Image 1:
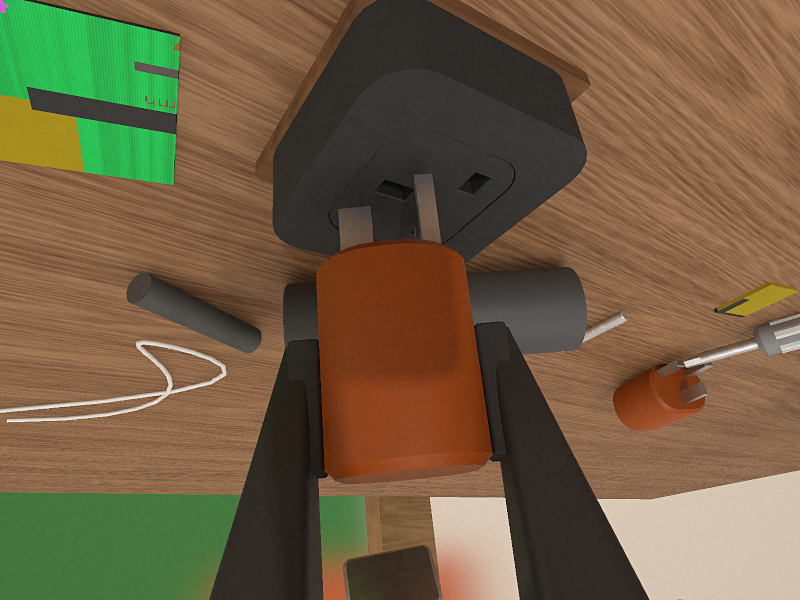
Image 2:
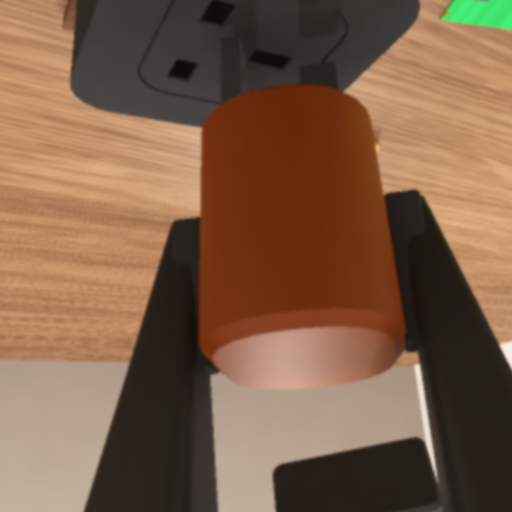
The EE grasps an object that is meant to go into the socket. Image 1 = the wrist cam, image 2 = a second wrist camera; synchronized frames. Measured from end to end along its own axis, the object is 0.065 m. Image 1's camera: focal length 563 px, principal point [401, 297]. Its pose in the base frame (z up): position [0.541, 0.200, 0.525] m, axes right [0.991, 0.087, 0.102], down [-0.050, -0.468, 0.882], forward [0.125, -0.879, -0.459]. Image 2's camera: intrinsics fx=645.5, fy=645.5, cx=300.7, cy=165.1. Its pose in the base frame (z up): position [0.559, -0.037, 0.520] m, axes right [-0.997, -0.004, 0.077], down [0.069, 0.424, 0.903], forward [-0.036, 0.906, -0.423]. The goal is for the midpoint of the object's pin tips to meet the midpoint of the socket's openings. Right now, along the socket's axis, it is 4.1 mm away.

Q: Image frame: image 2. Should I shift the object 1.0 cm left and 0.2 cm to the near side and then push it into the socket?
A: Not yet. Tilt the object's back end 6.7° to the far side, pivoting on its leading end. Turn it 34.5° clockwise, as seen from its back end. Then make that move, and guide it straight in.
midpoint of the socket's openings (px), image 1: [419, 199]
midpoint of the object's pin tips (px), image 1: [384, 207]
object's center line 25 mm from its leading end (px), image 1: [393, 299]
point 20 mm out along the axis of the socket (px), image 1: [429, 264]
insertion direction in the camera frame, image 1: [-0.10, -0.88, 0.46]
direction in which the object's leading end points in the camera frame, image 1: [-0.09, -0.93, 0.35]
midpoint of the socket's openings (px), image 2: [239, 53]
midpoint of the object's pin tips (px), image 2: [284, 72]
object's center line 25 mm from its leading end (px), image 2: [292, 166]
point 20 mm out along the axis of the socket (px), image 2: [243, 132]
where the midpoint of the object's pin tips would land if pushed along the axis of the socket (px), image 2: [283, 57]
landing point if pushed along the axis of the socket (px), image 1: [383, 194]
